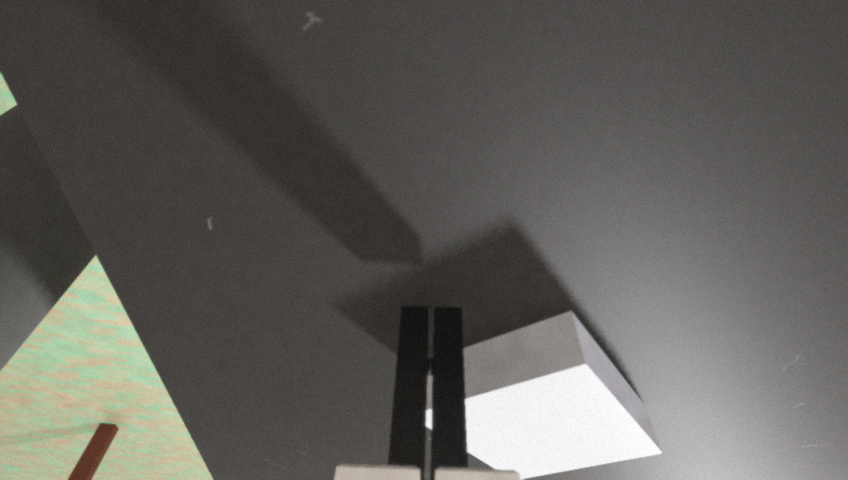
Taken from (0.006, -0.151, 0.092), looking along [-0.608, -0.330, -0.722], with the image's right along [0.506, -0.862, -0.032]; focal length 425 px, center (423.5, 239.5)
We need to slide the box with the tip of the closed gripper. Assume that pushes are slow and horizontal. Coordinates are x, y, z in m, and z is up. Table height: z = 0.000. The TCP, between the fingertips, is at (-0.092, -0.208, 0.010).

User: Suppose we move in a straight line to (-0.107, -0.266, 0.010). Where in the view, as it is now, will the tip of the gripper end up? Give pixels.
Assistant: (538, 383)

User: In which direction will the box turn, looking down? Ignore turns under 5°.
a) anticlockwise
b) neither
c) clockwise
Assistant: c

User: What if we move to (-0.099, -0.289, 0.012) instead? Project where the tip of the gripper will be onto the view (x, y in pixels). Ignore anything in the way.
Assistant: (597, 396)

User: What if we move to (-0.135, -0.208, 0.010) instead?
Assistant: (373, 372)
